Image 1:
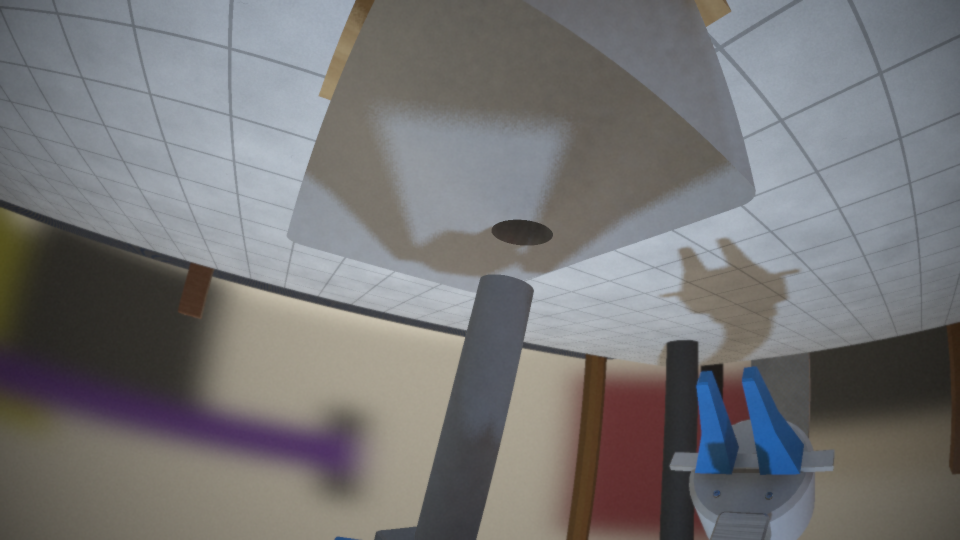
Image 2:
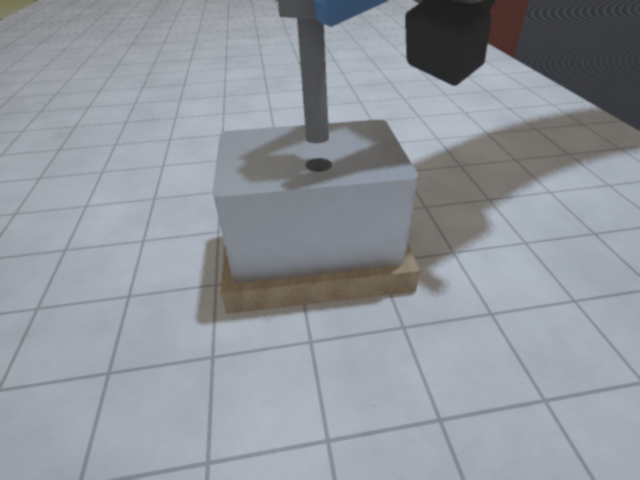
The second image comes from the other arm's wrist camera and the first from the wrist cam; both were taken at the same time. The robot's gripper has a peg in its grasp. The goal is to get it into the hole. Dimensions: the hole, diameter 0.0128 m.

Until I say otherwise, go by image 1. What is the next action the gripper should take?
Swing the peg's rear end 6.8° to the right and 3.5° further from the camera, pivoting on its leading end. Move the peg 2 mm to the right and 1 mm further from the camera. Then slide it straight in.
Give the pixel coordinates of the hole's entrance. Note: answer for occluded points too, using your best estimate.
(522, 233)
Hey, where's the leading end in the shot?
(506, 285)
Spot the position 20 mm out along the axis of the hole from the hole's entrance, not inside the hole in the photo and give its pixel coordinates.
(513, 329)
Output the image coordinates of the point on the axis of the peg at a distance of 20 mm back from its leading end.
(482, 387)
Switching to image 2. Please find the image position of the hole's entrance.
(318, 164)
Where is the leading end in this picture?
(317, 139)
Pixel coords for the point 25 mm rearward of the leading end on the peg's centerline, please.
(314, 82)
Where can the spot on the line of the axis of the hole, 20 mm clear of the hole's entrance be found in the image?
(317, 125)
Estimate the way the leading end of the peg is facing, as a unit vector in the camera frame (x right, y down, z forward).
[0.05, 0.84, 0.53]
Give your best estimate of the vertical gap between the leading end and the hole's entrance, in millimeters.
12
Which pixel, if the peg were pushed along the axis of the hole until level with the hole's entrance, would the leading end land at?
(318, 162)
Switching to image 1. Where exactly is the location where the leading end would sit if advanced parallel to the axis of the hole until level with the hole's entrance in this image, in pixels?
(512, 229)
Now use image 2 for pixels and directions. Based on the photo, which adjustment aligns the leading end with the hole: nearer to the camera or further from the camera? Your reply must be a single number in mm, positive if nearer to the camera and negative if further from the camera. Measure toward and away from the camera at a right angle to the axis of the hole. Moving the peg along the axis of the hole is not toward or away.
3
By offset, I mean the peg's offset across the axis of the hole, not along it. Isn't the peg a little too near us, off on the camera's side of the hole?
No
